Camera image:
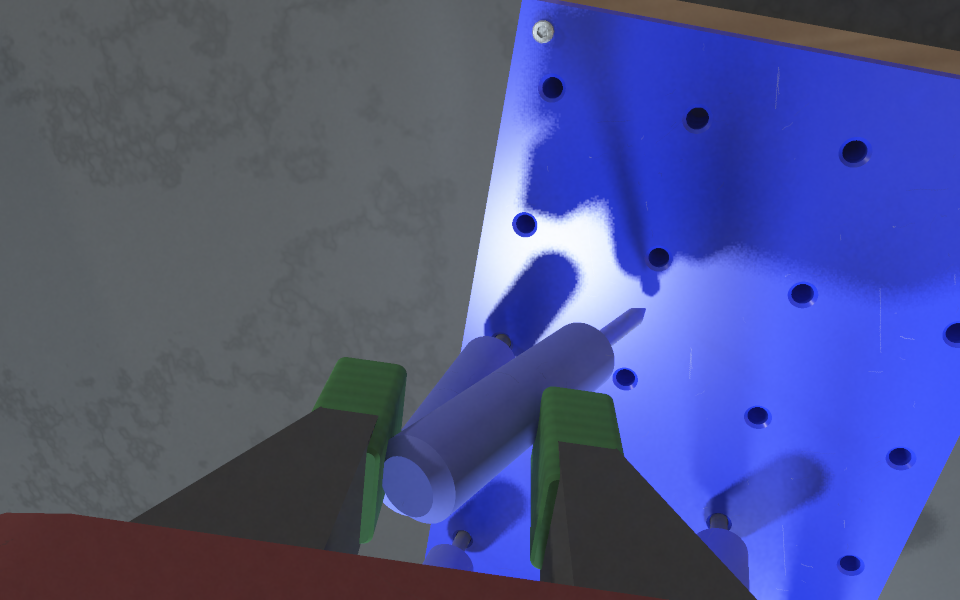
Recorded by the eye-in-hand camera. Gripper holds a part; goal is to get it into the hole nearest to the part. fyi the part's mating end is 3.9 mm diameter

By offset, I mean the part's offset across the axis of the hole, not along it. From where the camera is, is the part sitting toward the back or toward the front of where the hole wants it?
back
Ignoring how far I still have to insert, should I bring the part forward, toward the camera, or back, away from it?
I should bring it forward.
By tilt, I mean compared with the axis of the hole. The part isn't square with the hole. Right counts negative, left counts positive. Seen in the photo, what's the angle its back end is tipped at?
16°
